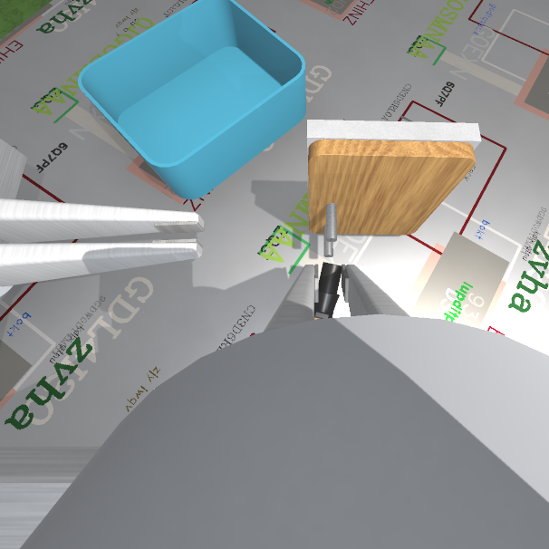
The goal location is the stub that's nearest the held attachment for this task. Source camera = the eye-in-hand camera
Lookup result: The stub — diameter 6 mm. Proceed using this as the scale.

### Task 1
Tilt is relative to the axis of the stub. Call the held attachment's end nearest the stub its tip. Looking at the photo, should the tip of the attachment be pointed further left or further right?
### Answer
It should be pointed further left.
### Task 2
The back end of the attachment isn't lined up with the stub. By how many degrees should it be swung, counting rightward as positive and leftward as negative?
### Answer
+13°
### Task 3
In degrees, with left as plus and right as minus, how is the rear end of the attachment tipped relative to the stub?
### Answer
+13°
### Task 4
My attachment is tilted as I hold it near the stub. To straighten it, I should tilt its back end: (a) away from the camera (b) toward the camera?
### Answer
b
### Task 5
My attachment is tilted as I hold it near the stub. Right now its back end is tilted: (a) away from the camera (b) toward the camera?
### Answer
a
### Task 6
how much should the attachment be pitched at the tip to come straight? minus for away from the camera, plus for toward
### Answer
-16°
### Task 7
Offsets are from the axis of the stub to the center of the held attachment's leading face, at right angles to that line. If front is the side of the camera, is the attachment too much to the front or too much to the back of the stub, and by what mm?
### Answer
Too much to the back, 3.3 mm.
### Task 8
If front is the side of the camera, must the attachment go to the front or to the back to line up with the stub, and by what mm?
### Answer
To the front, 3.3 mm.
